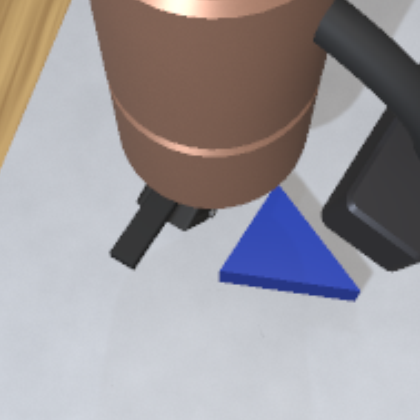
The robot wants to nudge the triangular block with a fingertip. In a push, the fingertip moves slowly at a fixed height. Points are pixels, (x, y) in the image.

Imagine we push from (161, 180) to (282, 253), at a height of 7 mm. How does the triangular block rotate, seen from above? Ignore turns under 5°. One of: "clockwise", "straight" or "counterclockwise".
straight
